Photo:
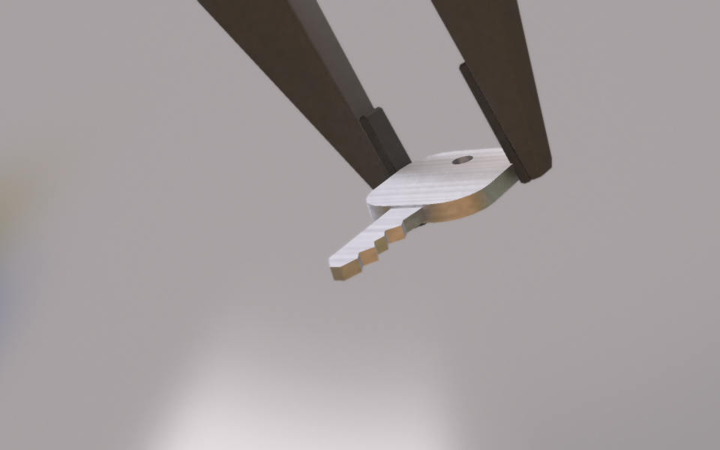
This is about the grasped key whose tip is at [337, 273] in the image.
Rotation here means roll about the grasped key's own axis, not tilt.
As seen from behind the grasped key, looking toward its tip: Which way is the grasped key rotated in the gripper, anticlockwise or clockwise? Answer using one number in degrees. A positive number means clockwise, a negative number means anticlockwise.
-17
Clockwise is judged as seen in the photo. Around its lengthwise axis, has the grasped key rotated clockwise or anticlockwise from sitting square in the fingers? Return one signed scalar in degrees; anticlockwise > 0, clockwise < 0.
-17
